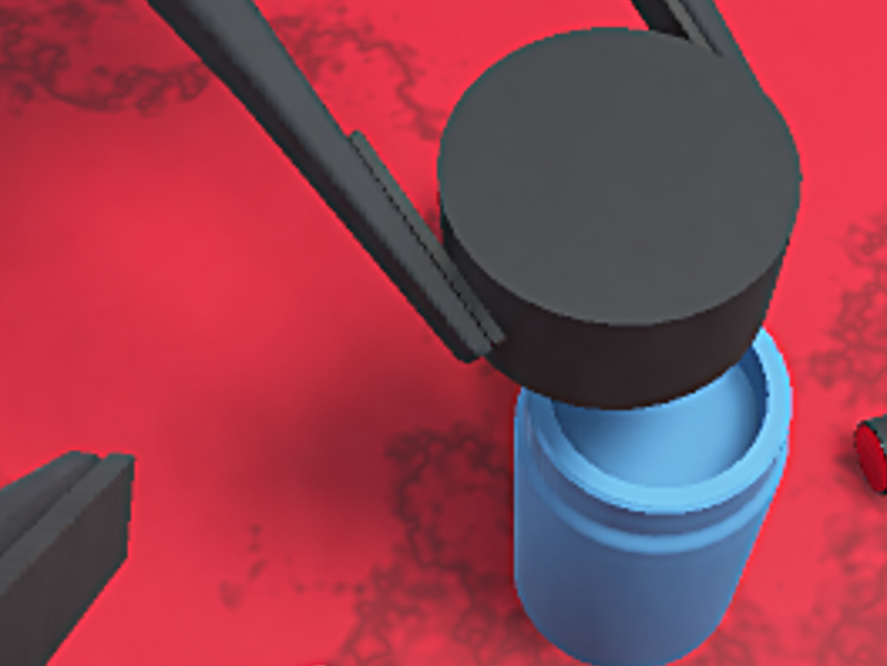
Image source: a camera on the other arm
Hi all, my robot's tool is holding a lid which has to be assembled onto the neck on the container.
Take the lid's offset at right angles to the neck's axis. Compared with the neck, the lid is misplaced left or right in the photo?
Left
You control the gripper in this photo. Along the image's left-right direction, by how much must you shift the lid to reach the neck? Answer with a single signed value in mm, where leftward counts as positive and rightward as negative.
-12 mm
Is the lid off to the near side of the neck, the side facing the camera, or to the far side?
far
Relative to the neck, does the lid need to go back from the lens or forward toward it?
Forward toward the lens, 4 mm.
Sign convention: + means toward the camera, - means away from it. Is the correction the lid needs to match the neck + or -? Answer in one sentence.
The correction is +.
